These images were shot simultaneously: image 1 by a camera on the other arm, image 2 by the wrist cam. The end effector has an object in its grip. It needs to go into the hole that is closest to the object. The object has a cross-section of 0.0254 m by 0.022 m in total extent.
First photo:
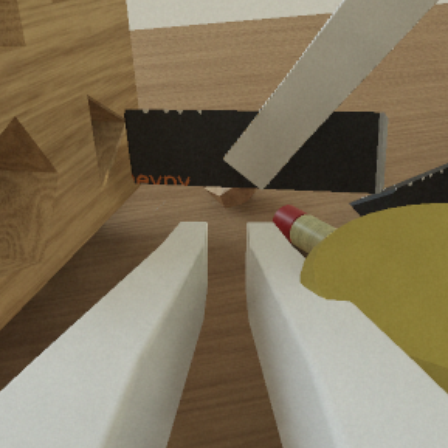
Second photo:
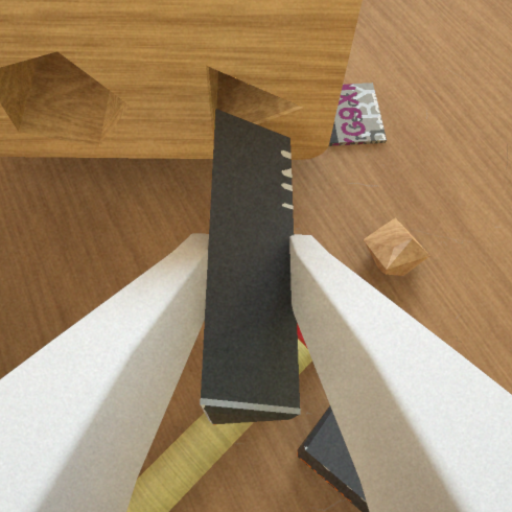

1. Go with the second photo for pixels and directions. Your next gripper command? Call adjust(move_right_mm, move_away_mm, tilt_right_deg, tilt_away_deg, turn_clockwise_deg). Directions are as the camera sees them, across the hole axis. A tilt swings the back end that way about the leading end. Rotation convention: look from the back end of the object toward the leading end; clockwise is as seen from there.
adjust(-0.6, -1.1, 0, 0, 0)
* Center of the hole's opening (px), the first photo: (107, 136)
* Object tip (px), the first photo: (134, 140)
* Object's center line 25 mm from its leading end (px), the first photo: (205, 142)
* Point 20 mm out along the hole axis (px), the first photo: (162, 138)
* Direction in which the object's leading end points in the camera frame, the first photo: [-0.97, -0.06, 0.24]
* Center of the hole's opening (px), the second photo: (241, 106)
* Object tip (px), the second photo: (242, 134)
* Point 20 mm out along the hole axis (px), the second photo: (239, 159)
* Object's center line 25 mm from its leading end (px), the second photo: (240, 204)
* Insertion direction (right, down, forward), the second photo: [0.01, -0.89, 0.45]
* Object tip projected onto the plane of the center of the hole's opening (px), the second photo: (242, 109)
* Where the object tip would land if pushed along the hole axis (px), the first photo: (108, 139)
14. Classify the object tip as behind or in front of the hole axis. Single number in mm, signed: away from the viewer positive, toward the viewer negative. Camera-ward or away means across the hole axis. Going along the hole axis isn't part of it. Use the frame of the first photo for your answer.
1
